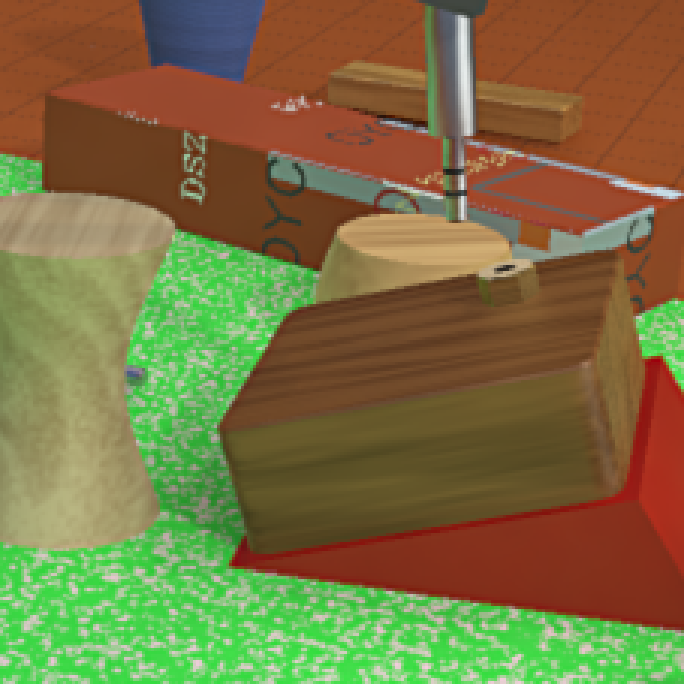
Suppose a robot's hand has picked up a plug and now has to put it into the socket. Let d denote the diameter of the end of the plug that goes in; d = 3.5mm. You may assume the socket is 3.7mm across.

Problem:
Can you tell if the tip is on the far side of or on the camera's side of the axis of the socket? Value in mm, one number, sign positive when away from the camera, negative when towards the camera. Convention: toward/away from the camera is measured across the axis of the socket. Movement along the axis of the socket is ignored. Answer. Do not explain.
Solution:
-4.5
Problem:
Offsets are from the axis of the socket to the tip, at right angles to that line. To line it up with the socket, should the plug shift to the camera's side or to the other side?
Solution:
the other side
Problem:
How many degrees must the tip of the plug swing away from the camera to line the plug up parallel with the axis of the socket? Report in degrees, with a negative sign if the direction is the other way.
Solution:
1.0
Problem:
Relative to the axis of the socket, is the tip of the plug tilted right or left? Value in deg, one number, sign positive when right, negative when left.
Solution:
-10.9
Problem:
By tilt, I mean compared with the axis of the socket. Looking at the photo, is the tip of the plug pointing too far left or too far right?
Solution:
It's pointing too far left.
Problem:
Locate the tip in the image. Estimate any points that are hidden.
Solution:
[456, 221]
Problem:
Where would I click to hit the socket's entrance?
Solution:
[505, 268]
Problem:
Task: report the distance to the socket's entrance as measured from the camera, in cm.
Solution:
39.8 cm
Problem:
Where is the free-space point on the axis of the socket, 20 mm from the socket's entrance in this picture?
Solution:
[476, 148]
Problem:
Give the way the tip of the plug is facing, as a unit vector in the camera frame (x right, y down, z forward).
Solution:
[0.06, 0.96, 0.28]
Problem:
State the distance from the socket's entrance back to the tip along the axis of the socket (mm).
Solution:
10.5 mm
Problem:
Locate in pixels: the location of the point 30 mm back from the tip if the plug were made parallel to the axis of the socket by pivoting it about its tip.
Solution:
[412, 35]
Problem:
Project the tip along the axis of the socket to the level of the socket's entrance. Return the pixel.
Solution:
[472, 284]
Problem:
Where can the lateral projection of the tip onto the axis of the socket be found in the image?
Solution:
[490, 205]
